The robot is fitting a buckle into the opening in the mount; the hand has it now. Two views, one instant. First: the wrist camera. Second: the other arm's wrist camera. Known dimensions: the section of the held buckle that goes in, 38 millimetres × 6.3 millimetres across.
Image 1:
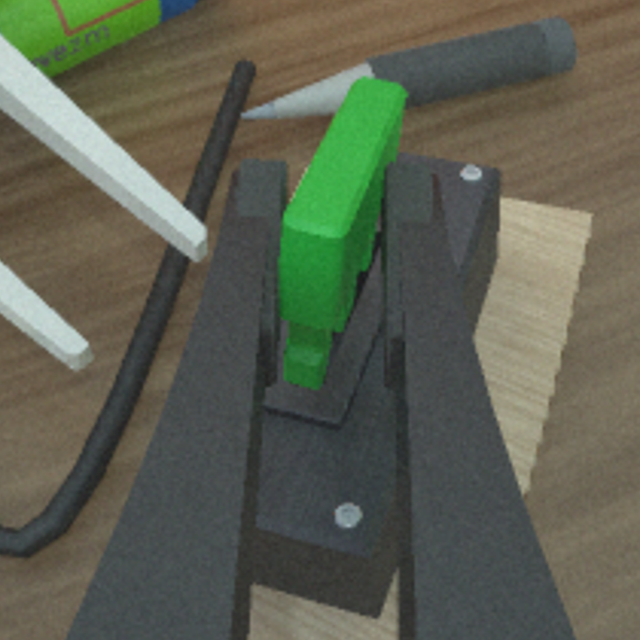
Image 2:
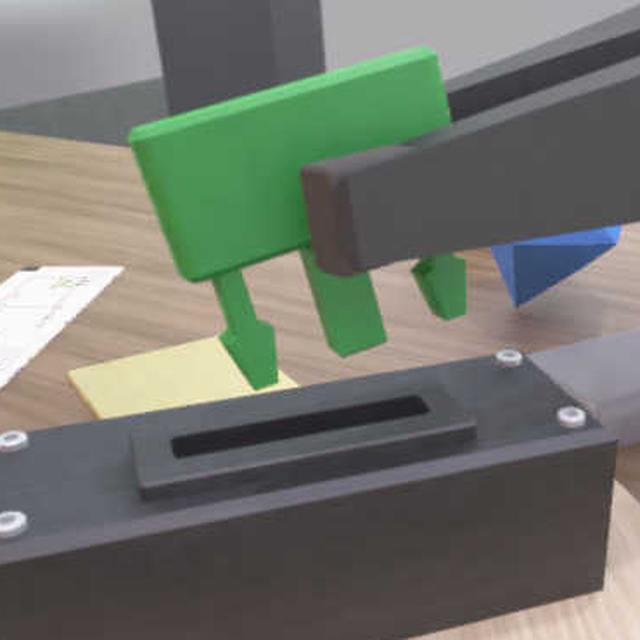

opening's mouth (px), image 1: [337, 303]
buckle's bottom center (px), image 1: [329, 315]
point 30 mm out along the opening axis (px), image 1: [322, 191]
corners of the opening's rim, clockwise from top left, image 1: [352, 226], [386, 232], [320, 390], [283, 381]
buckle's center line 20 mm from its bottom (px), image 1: [341, 227]
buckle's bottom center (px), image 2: [358, 346]
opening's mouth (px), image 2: [303, 425]
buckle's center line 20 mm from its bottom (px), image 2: [319, 212]
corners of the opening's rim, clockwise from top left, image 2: [168, 437], [418, 394], [433, 412], [174, 459]
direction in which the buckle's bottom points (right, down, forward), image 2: [0.23, 0.85, 0.48]
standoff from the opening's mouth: 9.8 mm
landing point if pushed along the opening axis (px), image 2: [362, 405]
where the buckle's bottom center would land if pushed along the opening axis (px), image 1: [334, 348]
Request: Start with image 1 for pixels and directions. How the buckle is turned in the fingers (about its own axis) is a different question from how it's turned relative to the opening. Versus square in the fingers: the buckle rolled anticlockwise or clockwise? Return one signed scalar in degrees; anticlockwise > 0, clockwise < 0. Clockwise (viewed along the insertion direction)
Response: -14.8
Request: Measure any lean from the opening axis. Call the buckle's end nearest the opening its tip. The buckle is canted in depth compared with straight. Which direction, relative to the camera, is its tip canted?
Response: Toward the camera
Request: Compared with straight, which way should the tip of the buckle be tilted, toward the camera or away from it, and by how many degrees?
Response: Away from the camera, 6.4°
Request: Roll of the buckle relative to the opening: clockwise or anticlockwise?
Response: anticlockwise
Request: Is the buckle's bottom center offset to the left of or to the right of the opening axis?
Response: left
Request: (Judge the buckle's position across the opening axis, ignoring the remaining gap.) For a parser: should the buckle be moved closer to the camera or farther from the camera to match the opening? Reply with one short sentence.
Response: It should be moved farther from the camera.
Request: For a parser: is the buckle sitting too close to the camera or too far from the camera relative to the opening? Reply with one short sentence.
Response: It is too close to the camera.
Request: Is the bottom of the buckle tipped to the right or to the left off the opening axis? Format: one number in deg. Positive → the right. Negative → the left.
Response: -11.0
